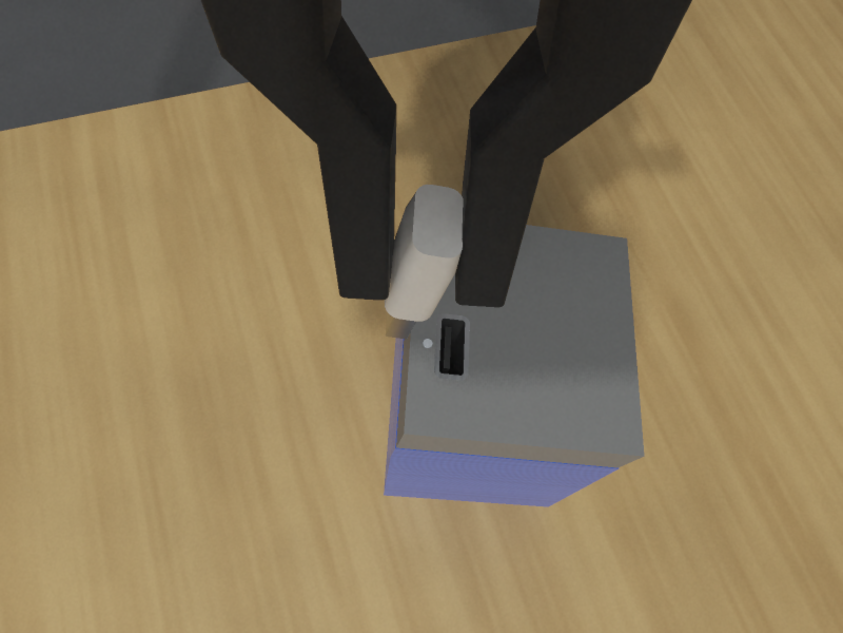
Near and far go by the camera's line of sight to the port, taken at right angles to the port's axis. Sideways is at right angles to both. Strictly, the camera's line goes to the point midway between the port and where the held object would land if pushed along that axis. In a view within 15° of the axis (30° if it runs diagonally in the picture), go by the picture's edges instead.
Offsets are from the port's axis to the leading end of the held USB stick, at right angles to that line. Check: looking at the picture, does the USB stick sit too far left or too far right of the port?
Too far left
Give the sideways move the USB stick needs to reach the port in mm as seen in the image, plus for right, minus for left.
+13.3 mm
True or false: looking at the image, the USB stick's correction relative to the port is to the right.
True
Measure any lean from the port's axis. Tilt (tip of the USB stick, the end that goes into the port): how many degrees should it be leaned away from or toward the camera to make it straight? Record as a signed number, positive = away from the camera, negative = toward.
2°
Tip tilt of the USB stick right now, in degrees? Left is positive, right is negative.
+3°
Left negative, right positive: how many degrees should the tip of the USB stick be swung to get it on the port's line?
3°
